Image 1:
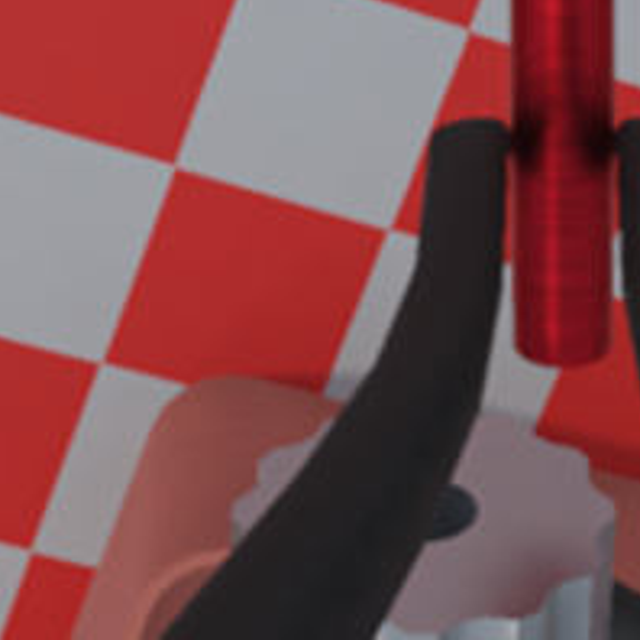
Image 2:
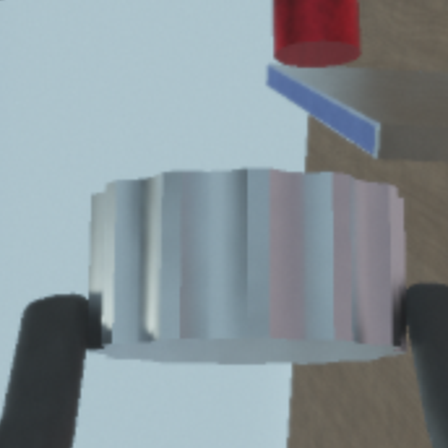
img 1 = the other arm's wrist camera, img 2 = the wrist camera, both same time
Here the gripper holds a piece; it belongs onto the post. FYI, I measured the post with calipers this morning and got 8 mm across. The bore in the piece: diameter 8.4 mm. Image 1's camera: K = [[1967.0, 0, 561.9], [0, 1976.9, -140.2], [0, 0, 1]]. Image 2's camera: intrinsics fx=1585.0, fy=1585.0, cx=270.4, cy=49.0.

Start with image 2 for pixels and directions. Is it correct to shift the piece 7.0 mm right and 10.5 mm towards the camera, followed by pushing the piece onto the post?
No. Swing the piece's back end 2° towards the camera, pivoting on its leading end. Then make that move, and push it straight on.
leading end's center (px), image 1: (425, 509)
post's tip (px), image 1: (562, 341)
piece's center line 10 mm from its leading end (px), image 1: (422, 619)
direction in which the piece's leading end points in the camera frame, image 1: [0.04, -0.96, -0.28]
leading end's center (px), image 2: (247, 198)
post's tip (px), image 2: (317, 54)
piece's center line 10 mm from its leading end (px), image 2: (247, 303)
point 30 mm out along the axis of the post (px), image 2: (331, 388)
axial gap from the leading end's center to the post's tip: 10.8 mm
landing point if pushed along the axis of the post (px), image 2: (244, 90)
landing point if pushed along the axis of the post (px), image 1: (422, 388)
